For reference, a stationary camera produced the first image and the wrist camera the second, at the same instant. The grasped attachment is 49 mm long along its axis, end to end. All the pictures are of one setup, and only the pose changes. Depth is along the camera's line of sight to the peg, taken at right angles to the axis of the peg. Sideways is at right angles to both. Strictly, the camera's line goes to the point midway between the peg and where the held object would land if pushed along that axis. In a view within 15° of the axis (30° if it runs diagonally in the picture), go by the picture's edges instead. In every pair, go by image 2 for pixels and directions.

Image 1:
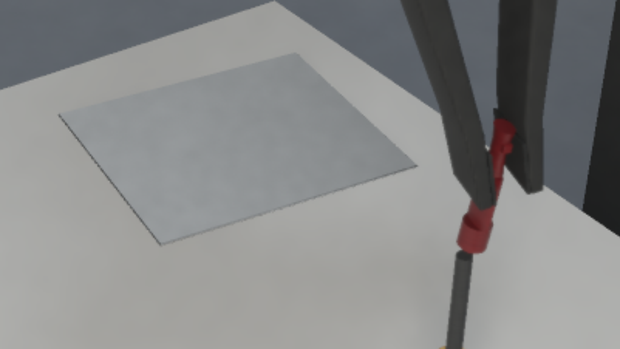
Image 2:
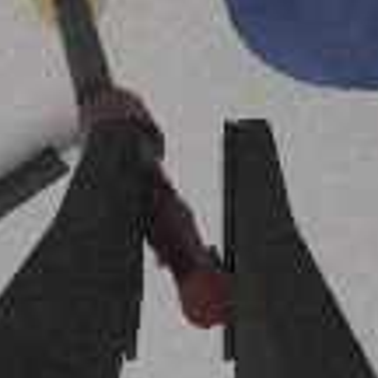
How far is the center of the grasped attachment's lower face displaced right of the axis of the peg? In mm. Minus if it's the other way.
+1.2

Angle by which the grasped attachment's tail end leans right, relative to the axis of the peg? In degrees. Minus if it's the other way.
+6

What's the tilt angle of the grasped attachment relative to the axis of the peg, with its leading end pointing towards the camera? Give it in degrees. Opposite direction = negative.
+4

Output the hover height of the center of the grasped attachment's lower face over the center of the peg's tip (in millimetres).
5.2

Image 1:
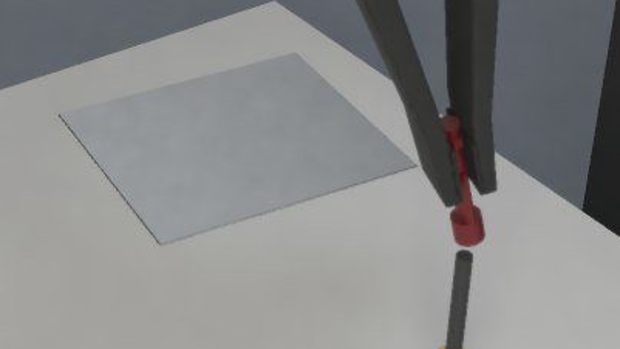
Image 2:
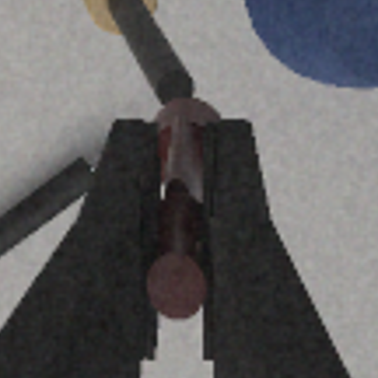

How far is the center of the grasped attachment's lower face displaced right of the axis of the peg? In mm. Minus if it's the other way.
-1.4

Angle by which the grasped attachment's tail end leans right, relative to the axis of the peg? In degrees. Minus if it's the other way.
-12

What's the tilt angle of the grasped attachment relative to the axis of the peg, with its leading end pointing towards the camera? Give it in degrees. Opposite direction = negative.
-7

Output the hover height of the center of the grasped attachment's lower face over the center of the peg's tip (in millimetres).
9.8

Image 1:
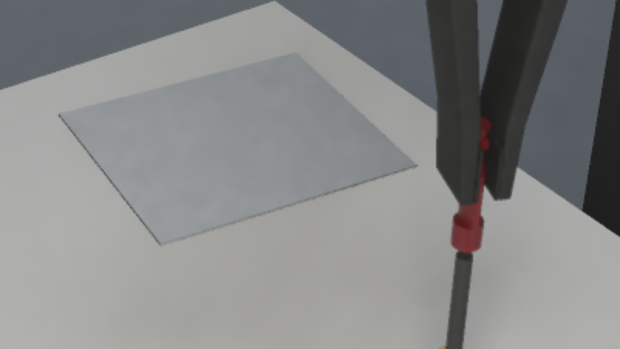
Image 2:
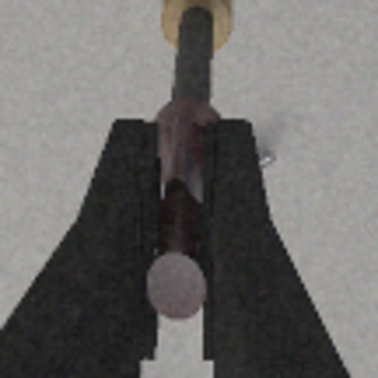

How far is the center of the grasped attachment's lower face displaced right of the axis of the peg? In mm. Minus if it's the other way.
0.0

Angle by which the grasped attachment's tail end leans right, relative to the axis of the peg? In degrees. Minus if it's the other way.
0

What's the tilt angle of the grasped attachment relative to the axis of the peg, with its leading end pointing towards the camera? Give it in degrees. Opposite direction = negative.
0

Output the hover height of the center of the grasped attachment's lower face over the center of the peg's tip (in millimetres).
5.0

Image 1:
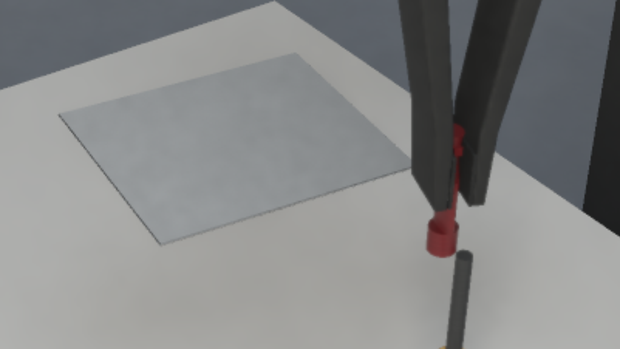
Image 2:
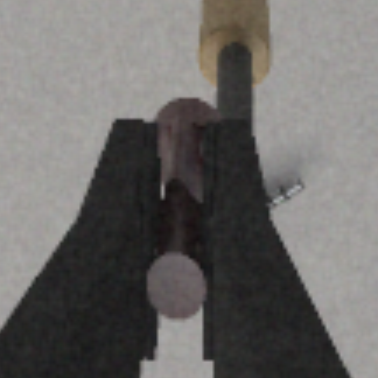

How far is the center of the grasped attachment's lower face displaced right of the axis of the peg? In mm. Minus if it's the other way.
-6.8

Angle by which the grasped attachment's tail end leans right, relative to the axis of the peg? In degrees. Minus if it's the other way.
0

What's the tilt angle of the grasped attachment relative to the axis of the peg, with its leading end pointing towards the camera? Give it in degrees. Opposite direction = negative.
0

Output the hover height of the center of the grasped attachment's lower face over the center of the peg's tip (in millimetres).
0.2

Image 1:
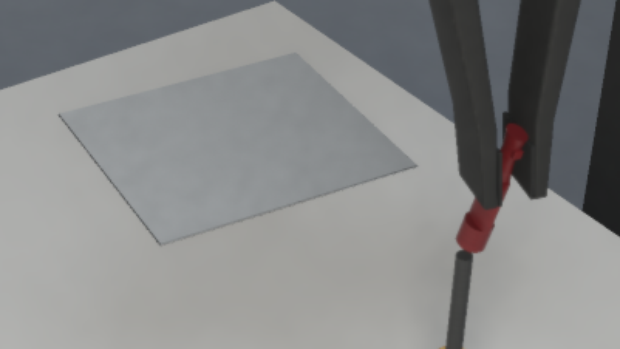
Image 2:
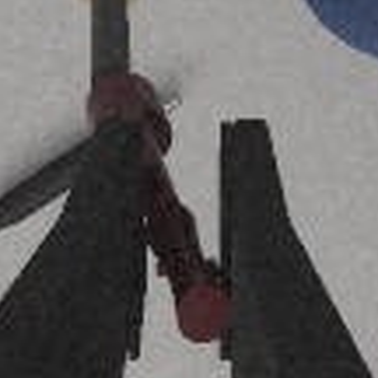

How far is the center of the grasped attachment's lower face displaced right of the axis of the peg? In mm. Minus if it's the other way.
+1.3

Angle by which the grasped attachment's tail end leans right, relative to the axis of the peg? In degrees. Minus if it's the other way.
+11

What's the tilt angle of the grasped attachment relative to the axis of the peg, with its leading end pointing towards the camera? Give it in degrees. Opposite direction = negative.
+8

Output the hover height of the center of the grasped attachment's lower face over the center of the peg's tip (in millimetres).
5.6
